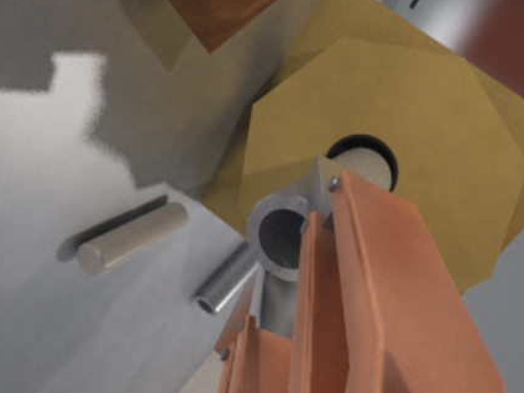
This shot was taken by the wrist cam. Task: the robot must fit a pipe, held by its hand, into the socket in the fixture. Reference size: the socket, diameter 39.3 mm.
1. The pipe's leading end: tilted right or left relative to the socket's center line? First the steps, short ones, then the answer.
Leading end at (361, 178)
50 mm back along its center line: (331, 202)
If it were straight, that would be at (342, 194)
The difference has a component of 11.5 px left
At about 2.19 px/mm, that's 11.5 / 2.19 = 5.3 mm
Its tail end leans asin(5.3 / 50) = 6° that way, so its leading end points right
Answer: Right
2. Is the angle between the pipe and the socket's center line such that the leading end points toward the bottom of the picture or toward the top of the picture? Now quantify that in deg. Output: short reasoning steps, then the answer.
Leading end at (361, 178)
50 mm back along its center line: (331, 202)
If it were straight, that would be at (342, 194)
The difference has a component of 9.4 px toward the bottom of the picture
At about 2.2 px/mm, that's 9.4 / 2.2 = 4.3 mm
Its tail end leans asin(4.3 / 50) = 5° that way, so its leading end points toward the top of the picture
Answer: Up, 5°
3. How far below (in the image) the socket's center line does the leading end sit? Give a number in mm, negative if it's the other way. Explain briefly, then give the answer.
Leading end at (361, 178), socket at (359, 172)
Gap along the axis ≈ 4.1 mm
Pushed straight in, it lands at (362, 177)
Its miss has a component of 4.2 px toward the bottom of the picture
Scale that way ≈ 1.76 px/mm
Offset = 4.2 / 1.76 = 2.4 mm
Answer: 2.4
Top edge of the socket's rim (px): (360, 137)
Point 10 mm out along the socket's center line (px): (356, 175)
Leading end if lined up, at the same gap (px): (357, 173)
